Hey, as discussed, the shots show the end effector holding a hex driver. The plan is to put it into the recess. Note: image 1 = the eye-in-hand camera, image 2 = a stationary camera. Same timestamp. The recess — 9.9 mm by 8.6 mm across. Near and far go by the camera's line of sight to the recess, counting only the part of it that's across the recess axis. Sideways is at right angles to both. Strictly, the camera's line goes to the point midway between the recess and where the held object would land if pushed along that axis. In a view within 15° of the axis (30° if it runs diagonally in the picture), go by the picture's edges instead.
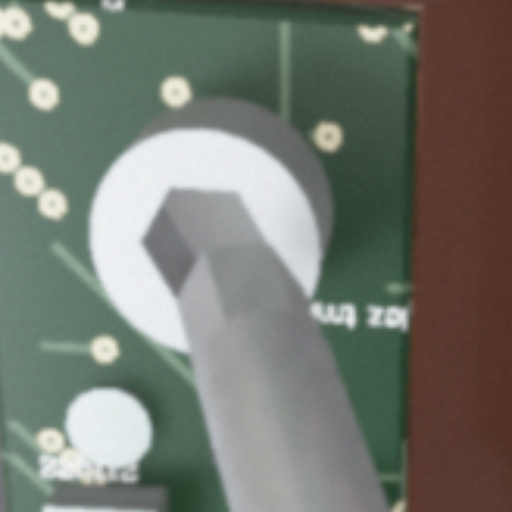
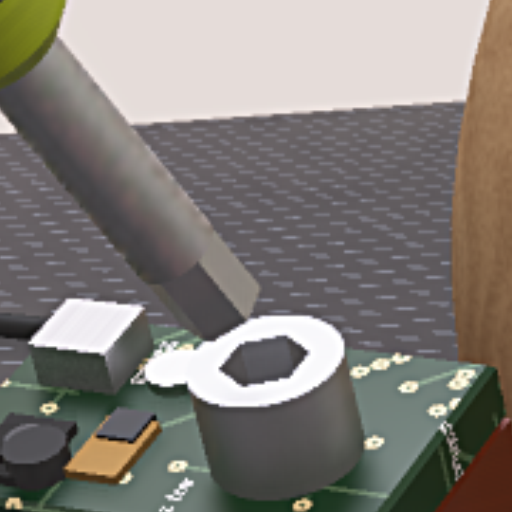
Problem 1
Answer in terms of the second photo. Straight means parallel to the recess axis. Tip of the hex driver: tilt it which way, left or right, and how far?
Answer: 21° to the left

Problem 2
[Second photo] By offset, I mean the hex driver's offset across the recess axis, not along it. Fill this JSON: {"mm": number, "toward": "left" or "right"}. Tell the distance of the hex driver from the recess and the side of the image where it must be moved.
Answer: {"mm": 2.6, "toward": "right"}

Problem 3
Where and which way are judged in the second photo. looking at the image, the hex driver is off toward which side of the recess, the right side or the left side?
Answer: the left side

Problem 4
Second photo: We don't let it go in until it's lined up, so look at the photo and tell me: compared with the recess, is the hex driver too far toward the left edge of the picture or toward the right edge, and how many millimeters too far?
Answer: Toward the left edge, 2.6 mm

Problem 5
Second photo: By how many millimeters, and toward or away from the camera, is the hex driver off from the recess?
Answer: 2.5 mm toward the camera.

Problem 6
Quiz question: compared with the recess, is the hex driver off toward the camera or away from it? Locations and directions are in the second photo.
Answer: Toward it

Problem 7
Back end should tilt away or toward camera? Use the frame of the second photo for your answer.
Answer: away

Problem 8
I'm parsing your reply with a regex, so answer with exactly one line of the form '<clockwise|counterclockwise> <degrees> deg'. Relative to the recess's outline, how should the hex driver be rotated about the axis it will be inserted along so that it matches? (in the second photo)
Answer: clockwise 3 deg
